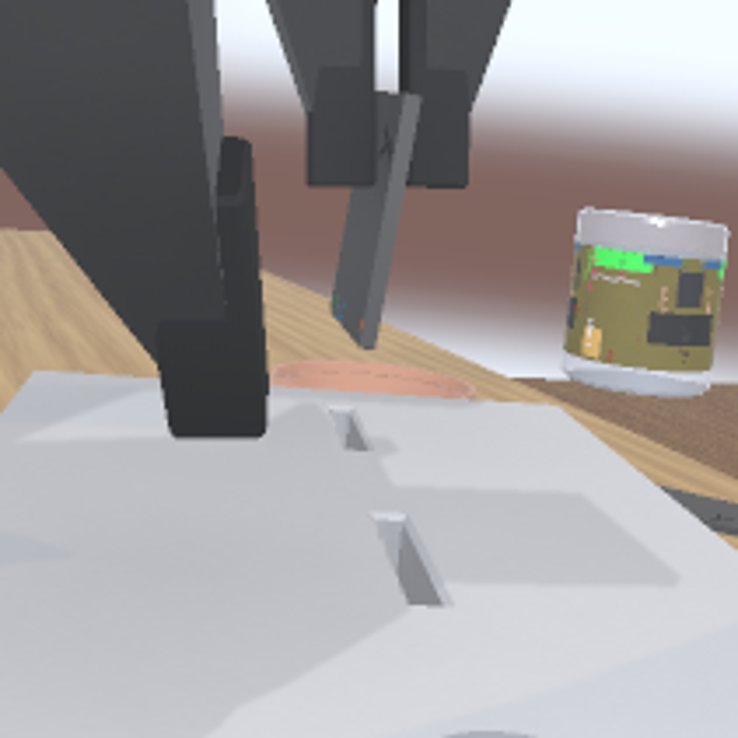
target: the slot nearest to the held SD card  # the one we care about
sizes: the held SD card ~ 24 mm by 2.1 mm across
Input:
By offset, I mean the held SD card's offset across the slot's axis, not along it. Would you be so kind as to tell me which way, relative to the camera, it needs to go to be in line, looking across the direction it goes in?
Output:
Toward the camera

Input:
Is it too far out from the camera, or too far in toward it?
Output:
Too far out from the camera, 6.9 mm.

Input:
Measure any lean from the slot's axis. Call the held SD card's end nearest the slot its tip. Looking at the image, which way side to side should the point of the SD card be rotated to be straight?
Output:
Right

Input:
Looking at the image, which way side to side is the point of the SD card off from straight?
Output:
Left

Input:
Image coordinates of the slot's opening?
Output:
(348, 426)

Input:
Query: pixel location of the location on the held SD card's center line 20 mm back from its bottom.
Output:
(377, 182)

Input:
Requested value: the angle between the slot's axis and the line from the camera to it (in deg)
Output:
77°

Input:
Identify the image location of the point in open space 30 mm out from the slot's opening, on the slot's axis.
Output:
(369, 194)

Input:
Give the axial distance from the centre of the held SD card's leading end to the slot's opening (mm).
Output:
11.5 mm

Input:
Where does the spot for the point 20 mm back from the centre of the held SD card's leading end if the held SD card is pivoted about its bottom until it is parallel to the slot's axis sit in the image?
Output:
(364, 180)

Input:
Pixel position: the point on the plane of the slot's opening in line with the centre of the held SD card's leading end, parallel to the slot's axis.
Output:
(343, 414)
